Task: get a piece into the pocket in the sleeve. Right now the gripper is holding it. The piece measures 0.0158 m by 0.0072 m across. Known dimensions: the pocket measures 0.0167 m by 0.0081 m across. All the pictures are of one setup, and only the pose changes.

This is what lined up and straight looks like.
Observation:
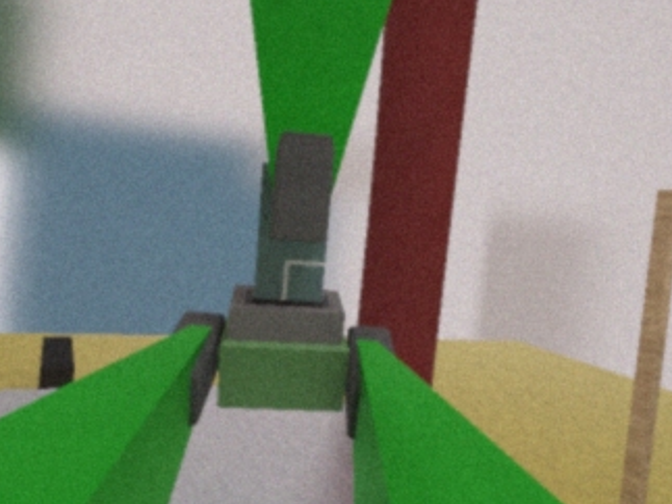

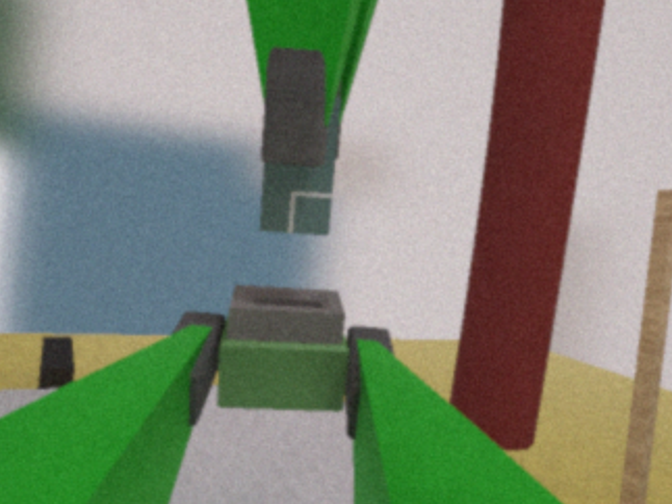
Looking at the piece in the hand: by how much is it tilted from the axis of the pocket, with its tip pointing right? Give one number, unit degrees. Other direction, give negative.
0.0
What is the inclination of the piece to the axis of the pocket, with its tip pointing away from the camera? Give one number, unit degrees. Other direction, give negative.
0.2
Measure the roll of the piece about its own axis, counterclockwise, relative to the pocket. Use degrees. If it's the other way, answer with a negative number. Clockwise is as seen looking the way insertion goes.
0.0
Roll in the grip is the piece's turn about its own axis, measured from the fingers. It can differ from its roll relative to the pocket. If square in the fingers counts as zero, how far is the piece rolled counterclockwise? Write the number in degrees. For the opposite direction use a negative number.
14.1
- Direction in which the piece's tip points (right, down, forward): [-0.09, 0.98, 0.20]

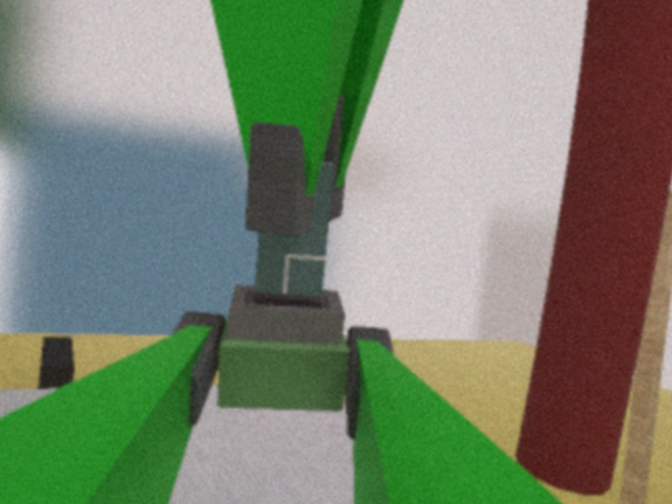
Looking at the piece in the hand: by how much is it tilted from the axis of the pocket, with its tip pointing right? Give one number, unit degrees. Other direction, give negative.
-0.3
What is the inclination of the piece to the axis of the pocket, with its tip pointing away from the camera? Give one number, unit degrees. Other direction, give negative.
-0.2
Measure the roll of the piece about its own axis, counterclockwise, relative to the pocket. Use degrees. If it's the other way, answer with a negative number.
0.0
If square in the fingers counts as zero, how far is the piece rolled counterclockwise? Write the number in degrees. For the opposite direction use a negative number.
23.8
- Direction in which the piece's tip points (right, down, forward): [-0.09, 0.98, 0.19]
